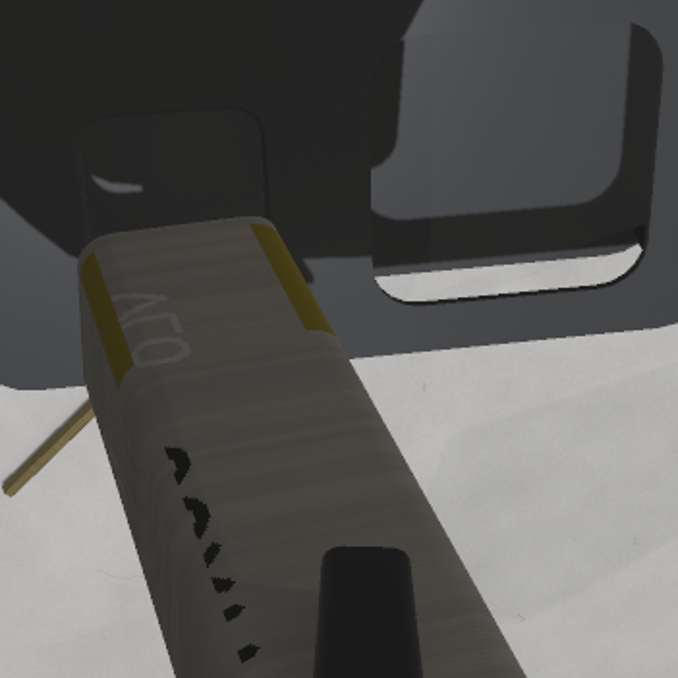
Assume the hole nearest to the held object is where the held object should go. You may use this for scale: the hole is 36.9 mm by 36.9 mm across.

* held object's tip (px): [180, 309]
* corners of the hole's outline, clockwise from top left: [75, 121], [259, 107], [268, 268], [95, 284]
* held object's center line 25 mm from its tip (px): [217, 395]
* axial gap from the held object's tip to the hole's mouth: 0.0457 m
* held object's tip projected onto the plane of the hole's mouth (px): [171, 202]
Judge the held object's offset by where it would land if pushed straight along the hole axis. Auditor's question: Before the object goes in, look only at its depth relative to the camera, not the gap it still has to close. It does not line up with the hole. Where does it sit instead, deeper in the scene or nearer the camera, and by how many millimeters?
Deeper in the scene, 1.0 mm
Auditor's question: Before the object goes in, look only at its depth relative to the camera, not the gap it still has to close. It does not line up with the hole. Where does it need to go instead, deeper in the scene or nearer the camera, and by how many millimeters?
Nearer the camera, 1.0 mm
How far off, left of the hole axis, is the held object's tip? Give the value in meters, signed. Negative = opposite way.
0.0010
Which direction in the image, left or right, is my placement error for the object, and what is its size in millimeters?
Left, 1.0 mm
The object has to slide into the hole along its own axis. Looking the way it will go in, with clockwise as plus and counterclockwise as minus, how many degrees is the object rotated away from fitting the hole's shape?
+4°
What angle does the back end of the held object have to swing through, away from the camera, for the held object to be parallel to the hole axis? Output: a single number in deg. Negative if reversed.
-8
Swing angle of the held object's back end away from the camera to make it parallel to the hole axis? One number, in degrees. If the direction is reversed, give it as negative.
-8
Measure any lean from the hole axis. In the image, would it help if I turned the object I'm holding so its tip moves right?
Yes
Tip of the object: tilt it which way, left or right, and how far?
11° to the right
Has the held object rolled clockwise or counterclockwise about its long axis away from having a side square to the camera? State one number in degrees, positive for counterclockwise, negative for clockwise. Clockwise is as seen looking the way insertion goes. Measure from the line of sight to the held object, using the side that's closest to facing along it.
-18
